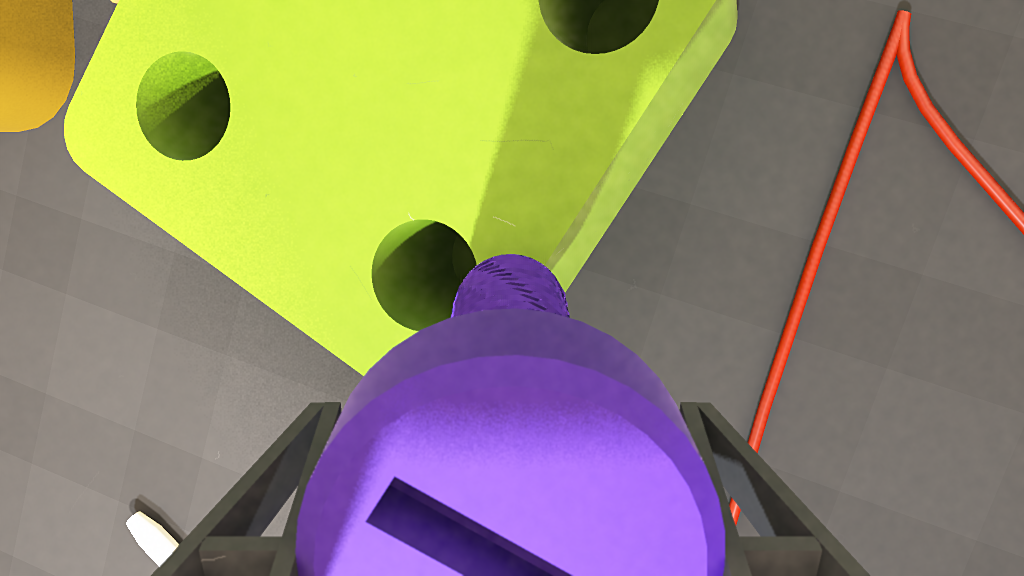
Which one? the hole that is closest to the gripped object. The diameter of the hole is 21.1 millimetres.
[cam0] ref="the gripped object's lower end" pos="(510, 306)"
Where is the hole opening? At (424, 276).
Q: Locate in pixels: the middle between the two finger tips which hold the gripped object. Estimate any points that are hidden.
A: (510, 422)
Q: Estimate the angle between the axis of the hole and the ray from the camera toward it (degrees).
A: 21°
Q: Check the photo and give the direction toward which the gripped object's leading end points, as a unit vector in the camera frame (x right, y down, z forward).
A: [0.00, -0.26, 0.97]
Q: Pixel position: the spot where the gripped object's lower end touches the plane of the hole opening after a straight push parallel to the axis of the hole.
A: (516, 303)
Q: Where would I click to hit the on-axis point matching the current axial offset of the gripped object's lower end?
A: (415, 278)
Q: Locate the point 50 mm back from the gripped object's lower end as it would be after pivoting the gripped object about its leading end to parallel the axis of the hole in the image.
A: (408, 355)
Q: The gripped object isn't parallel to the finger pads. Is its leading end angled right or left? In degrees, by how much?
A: 0°
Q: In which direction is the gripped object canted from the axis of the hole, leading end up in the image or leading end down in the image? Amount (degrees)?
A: up, 13°
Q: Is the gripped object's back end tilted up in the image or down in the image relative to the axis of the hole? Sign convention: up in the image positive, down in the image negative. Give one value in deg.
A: -13
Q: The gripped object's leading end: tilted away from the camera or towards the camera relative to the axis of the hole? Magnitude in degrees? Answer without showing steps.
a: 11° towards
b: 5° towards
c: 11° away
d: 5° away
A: c
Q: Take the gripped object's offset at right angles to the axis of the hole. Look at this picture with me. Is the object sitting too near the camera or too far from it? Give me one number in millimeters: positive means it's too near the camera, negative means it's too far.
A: +15 mm
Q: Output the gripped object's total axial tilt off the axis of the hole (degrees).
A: 17°
